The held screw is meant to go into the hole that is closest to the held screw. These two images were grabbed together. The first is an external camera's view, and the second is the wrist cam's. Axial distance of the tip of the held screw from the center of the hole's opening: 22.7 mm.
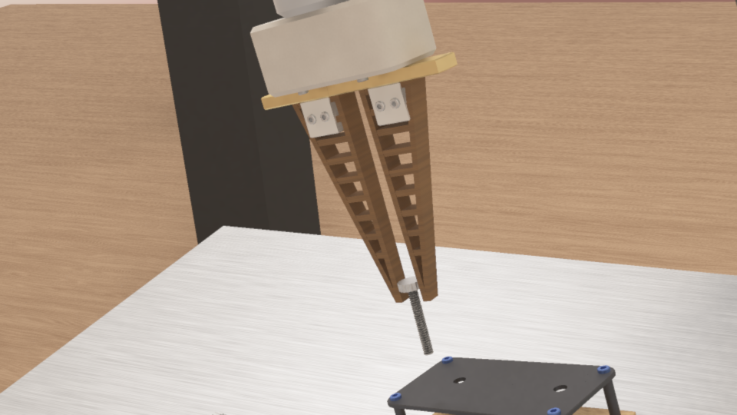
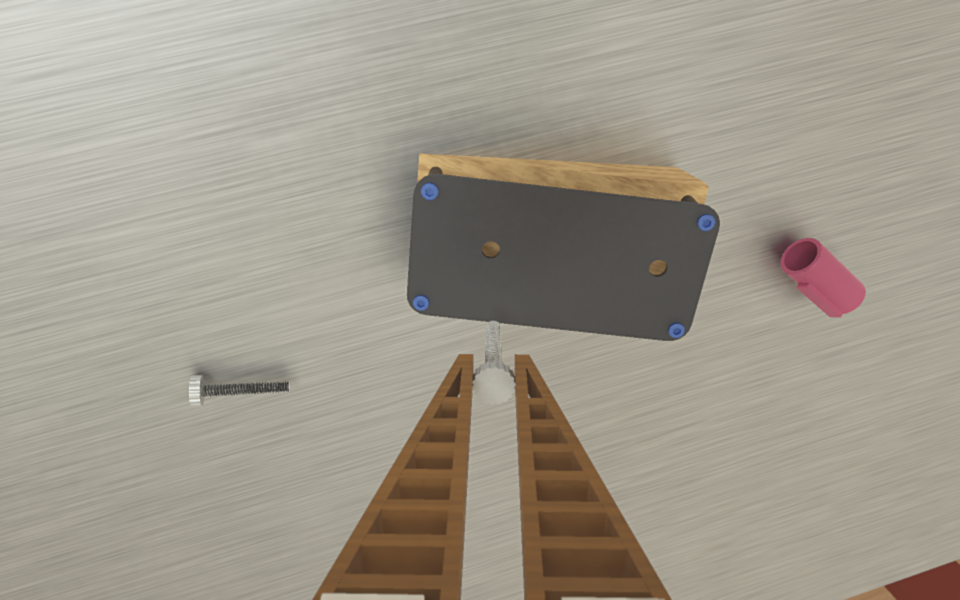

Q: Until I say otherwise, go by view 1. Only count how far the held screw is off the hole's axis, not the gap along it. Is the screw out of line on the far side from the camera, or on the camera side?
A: On the camera side, 14.6 mm.
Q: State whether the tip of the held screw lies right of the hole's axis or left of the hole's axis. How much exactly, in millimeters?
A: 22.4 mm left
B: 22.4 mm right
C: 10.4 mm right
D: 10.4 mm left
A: D
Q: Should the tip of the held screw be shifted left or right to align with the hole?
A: Right
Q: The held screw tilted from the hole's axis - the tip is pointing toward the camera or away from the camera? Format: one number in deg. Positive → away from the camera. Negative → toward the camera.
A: -1
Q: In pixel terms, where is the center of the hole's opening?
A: [459, 380]
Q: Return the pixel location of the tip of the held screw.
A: [428, 353]
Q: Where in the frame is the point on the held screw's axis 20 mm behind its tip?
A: [418, 313]
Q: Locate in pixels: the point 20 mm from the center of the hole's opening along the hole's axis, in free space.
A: [448, 342]
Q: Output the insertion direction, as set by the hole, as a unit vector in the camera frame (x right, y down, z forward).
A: [0.28, 0.94, 0.20]
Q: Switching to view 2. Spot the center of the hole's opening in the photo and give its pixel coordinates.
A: [490, 250]
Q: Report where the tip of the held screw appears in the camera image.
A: [492, 327]
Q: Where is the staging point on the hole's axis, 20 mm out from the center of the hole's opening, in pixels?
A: [490, 273]
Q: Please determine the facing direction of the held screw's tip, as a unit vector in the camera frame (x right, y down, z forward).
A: [0.01, -0.41, 0.91]
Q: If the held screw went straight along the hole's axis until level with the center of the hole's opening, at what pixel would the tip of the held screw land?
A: [493, 297]
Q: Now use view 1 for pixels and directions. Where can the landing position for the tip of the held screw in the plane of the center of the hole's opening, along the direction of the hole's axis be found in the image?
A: [441, 397]
